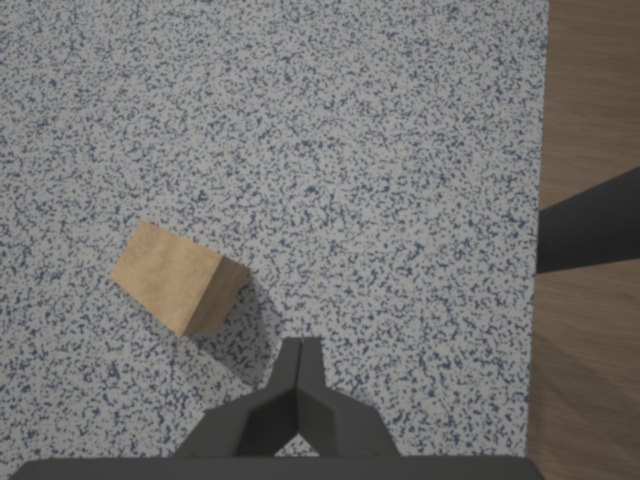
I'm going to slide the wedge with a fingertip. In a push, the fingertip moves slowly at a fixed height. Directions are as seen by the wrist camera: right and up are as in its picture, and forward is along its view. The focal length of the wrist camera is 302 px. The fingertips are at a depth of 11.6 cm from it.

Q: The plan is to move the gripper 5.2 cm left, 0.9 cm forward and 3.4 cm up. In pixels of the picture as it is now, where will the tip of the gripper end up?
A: (178, 266)

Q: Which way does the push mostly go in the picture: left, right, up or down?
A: left

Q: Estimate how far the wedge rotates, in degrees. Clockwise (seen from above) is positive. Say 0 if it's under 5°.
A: -20

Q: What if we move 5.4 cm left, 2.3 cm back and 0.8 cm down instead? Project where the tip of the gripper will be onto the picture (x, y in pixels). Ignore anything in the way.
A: (121, 416)
